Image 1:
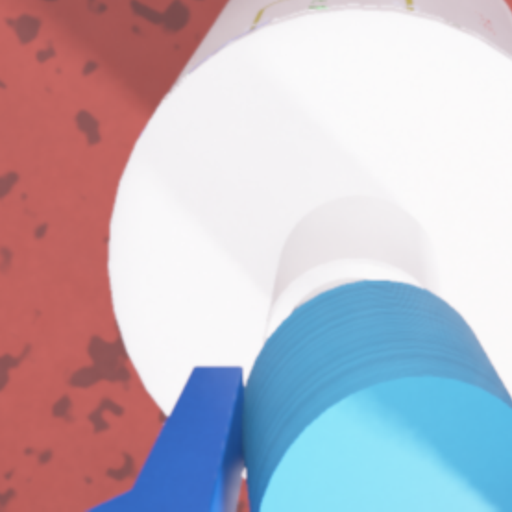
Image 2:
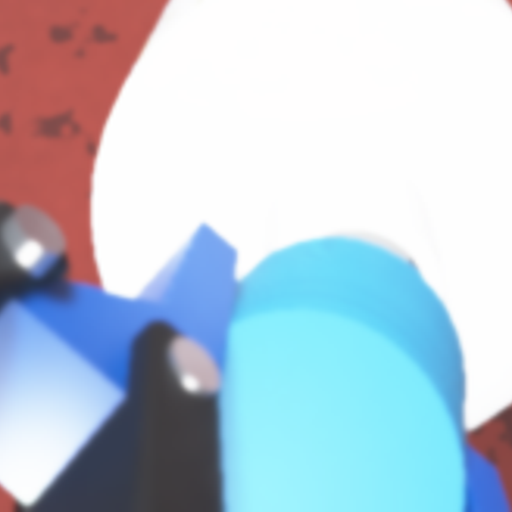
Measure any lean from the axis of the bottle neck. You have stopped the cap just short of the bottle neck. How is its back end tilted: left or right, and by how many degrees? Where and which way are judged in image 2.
Left, 9°
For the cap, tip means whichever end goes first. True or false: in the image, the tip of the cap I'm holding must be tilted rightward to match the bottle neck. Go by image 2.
False
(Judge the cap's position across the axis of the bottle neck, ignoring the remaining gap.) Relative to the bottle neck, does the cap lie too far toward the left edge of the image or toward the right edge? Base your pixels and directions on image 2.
It lies too far toward the left edge.
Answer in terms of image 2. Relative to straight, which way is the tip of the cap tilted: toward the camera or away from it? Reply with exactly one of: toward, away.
away
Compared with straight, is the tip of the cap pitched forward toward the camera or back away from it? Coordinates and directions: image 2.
The tip is pitched back away from the camera.
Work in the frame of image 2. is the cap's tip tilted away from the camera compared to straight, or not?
yes
